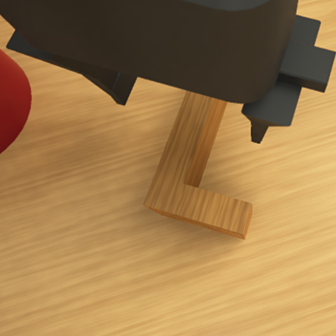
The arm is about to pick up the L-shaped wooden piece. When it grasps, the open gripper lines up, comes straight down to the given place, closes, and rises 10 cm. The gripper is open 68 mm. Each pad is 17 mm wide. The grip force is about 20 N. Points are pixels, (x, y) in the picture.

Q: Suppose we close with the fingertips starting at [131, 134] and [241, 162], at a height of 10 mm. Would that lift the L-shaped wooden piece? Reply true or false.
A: true
